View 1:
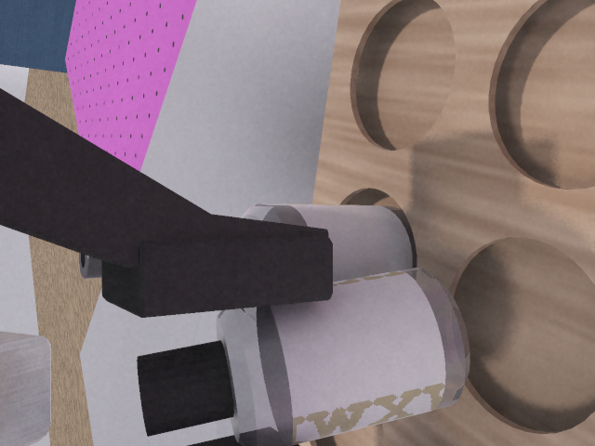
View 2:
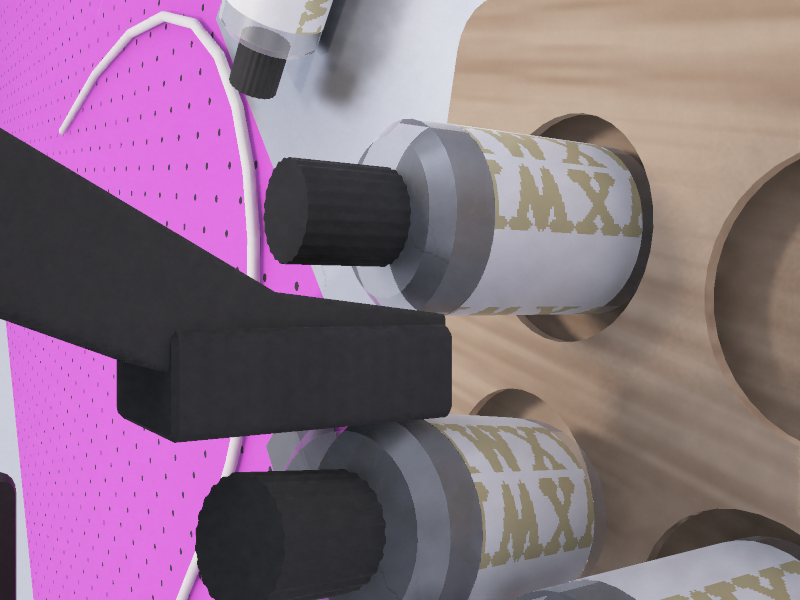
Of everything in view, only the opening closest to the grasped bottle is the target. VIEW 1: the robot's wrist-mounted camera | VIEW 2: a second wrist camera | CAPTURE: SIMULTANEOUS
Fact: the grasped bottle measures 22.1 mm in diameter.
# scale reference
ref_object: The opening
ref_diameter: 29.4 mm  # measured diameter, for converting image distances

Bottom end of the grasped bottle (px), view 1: (439, 333)
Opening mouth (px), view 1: (517, 333)
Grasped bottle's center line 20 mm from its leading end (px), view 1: (321, 358)
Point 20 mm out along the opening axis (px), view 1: (423, 349)
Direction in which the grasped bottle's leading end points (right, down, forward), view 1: [0.96, -0.14, 0.25]
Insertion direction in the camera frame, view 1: [0.84, 0.00, 0.54]
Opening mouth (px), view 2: (516, 494)
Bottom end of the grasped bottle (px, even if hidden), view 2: (530, 508)
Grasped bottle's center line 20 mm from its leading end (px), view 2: (434, 519)
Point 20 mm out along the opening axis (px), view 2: (394, 515)
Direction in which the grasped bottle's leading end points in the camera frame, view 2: [0.62, 0.14, 0.77]
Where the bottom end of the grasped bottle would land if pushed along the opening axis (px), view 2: (568, 502)
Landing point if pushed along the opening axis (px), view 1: (465, 329)
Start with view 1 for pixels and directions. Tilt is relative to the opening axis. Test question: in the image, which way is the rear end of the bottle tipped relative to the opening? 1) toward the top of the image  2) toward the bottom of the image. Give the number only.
2
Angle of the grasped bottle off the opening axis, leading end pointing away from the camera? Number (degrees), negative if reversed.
-20
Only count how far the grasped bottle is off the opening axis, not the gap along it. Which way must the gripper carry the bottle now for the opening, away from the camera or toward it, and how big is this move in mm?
Toward the camera, 10.0 mm.
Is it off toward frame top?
Yes
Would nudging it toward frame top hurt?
Yes
